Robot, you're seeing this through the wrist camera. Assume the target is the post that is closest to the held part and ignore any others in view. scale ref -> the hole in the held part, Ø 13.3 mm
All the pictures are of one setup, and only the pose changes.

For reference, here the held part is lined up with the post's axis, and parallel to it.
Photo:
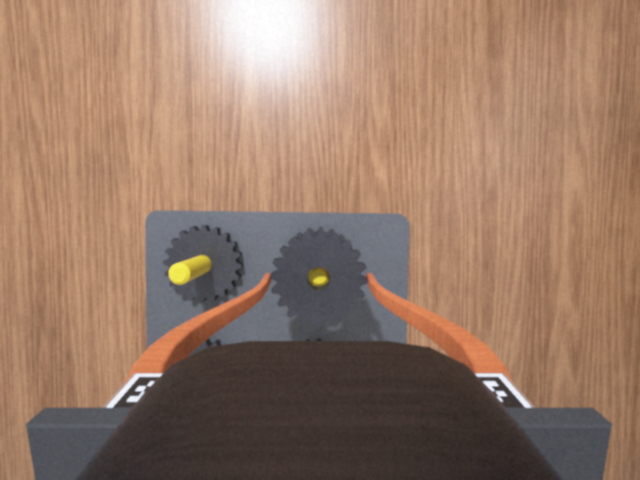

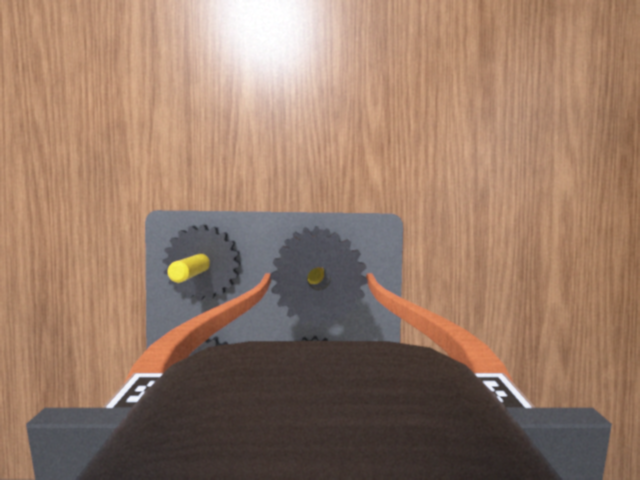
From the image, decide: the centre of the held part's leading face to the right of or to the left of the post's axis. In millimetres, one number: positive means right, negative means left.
3

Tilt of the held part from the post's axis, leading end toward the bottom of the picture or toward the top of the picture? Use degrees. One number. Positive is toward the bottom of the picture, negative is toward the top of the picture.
0
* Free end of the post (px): (313, 274)
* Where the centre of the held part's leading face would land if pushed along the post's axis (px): (318, 274)

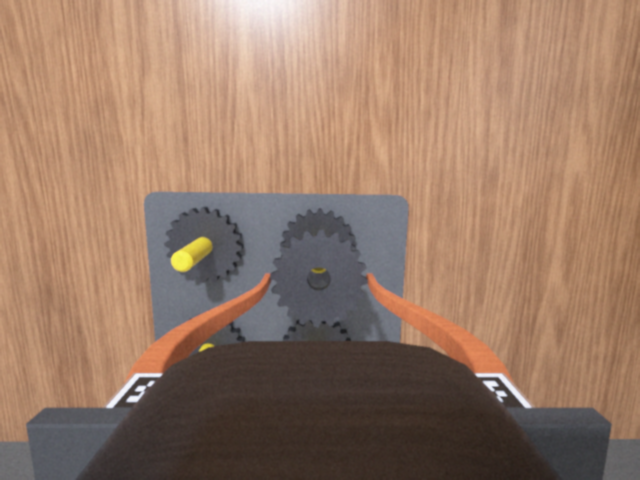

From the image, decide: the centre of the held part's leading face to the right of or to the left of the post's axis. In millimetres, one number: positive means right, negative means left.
0

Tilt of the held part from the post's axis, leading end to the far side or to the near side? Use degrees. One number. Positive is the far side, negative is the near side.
8
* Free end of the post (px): (318, 264)
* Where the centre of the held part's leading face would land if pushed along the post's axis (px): (318, 273)

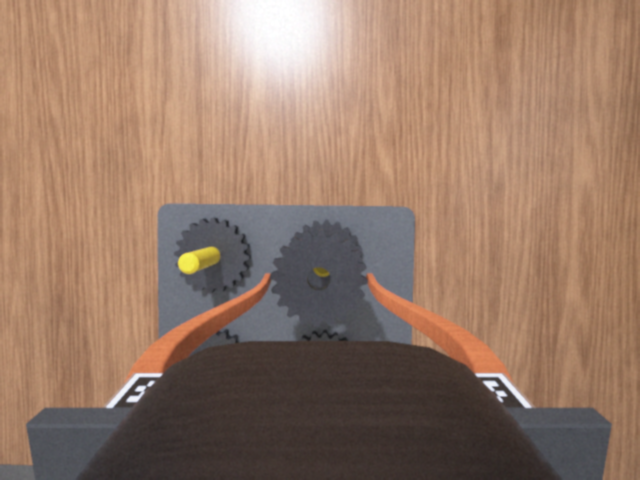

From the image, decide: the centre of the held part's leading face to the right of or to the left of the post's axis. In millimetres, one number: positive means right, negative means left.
-2

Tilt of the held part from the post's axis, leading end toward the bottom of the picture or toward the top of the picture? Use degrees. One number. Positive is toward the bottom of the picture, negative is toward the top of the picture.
0
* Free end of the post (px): (323, 266)
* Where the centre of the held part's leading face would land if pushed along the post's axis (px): (319, 275)
